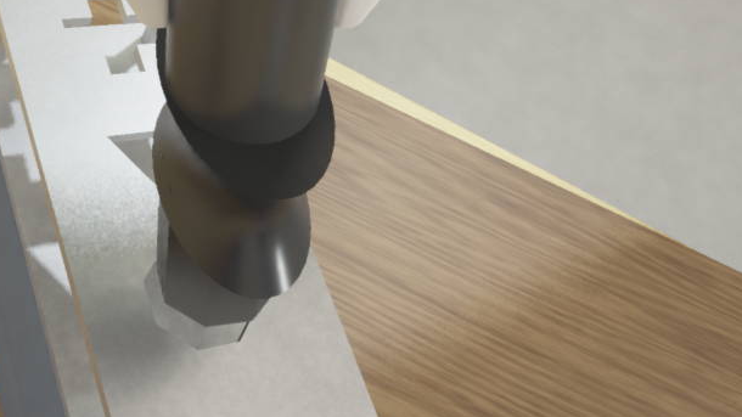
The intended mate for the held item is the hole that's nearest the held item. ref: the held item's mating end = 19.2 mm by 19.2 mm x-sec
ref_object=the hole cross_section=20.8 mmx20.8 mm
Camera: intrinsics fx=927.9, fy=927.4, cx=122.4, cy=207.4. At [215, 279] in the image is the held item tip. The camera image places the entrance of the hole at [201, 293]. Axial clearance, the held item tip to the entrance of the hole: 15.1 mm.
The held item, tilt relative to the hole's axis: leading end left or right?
Right

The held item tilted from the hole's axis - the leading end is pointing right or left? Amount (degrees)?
15° right

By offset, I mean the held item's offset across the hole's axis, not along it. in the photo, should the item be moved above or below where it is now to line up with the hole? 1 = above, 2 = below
1

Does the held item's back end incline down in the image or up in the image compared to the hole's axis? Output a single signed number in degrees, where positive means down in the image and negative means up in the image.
-13

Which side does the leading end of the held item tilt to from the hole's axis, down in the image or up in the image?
Down

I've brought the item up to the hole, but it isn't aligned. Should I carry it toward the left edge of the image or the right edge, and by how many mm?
The right edge, 2.9 mm

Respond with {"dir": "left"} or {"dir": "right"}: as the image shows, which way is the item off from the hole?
{"dir": "left"}
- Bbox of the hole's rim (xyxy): [145, 240, 255, 348]
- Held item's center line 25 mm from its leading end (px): [228, 178]
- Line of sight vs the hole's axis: 30°
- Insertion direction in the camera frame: [-0.26, 0.45, 0.85]
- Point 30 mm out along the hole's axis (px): [264, 221]
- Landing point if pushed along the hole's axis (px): [187, 311]
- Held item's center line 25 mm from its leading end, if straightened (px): [274, 213]
